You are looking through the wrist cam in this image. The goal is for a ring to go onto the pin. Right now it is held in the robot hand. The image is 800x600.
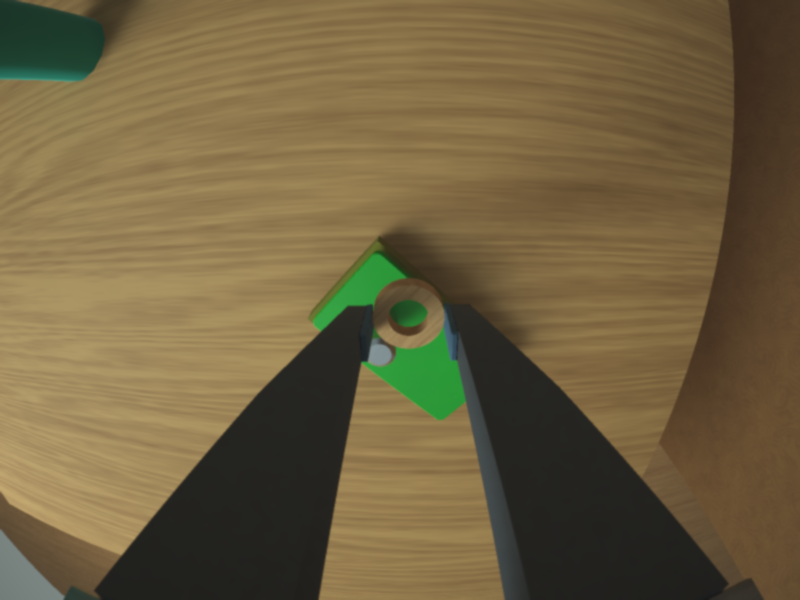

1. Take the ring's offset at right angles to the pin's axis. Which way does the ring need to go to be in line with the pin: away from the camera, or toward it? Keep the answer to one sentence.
It needs to go away from the camera.
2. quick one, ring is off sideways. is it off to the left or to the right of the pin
to the right
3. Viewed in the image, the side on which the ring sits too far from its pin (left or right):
Right
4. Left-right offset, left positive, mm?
-11 mm
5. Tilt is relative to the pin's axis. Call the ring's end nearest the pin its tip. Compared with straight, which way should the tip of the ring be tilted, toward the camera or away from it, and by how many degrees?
Away from the camera, 4°
